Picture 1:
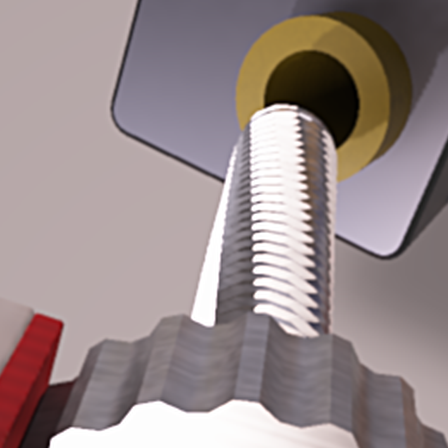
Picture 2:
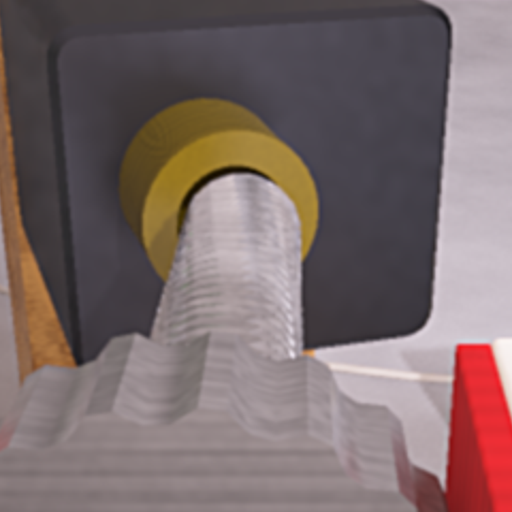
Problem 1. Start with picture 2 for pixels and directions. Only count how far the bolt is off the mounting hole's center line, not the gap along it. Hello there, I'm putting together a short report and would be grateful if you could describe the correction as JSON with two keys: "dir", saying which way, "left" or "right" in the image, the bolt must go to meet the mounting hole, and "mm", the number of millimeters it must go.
{"dir": "right", "mm": 2.2}
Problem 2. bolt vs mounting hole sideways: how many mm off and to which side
2.2 mm, left
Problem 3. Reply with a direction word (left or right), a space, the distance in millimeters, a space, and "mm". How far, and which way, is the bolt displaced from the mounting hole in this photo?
left 2.2 mm
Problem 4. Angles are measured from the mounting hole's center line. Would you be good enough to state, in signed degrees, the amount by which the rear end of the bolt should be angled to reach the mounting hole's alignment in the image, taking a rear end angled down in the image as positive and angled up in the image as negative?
+4.4°
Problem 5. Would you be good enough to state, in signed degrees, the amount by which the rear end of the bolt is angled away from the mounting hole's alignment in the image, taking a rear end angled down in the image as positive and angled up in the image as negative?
-4.4°
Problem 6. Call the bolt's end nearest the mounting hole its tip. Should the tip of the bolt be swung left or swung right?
It should be swung left.
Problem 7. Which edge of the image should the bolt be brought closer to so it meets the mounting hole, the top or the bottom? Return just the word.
bottom
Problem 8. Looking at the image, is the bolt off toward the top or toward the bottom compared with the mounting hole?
It's off toward the top of the image.
